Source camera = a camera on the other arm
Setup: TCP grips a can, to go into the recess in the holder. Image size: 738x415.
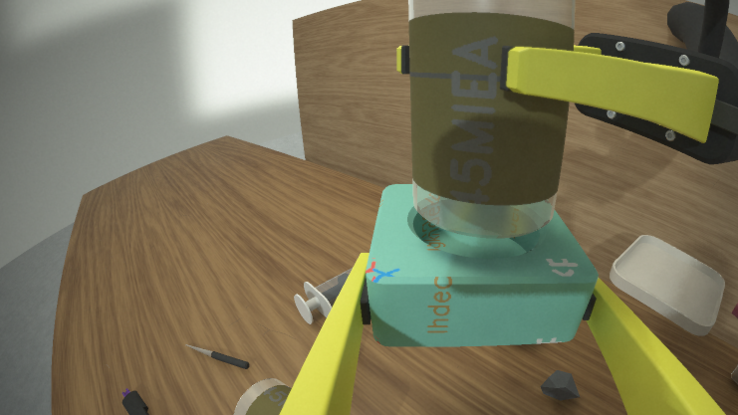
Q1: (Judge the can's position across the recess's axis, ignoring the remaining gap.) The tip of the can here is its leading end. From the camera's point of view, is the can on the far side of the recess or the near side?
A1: The near side
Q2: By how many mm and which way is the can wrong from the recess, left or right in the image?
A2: 1.6 mm right
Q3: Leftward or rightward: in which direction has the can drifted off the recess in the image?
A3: Rightward
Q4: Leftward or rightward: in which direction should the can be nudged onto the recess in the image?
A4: Leftward
